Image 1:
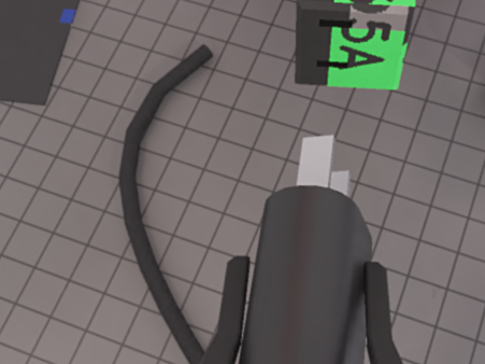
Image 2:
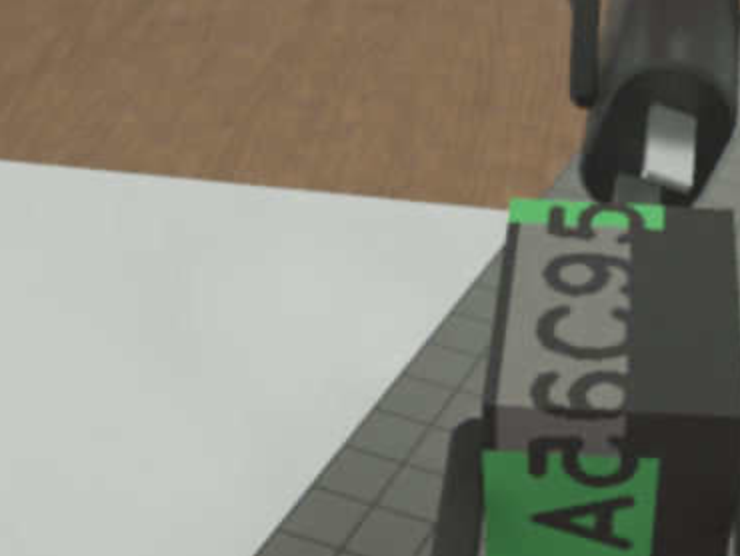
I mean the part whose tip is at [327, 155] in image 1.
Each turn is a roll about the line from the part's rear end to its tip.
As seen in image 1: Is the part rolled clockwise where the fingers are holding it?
No
